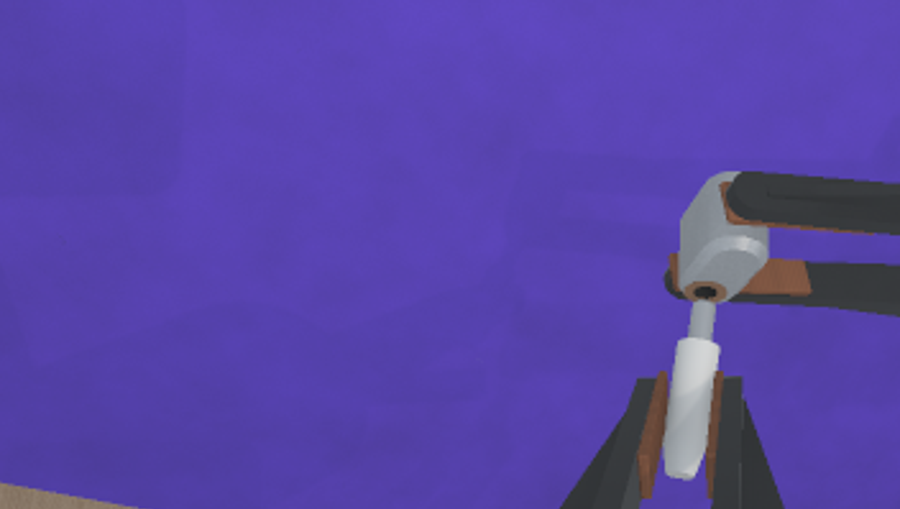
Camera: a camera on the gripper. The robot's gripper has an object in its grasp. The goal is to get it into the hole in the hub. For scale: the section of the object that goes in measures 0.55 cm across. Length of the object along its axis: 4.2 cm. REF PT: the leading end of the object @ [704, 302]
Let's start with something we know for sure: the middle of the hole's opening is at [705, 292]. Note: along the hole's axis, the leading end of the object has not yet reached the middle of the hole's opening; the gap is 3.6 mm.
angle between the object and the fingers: 47 degrees

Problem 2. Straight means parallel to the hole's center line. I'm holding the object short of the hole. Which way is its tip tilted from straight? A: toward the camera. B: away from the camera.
A
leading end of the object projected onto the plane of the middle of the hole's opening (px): [705, 289]
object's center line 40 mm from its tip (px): [681, 468]
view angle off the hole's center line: 59 degrees

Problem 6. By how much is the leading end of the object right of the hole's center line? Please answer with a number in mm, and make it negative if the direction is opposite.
0

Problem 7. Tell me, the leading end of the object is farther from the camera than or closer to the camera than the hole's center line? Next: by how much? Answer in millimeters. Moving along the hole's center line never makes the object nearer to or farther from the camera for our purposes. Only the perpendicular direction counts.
closer, 1 mm
